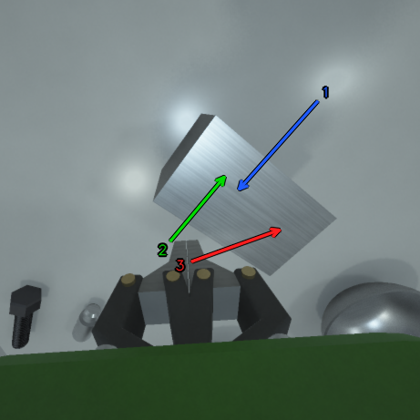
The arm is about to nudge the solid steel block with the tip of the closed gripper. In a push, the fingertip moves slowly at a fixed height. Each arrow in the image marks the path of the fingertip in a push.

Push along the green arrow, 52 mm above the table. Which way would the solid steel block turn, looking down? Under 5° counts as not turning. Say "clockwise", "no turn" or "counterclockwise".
clockwise
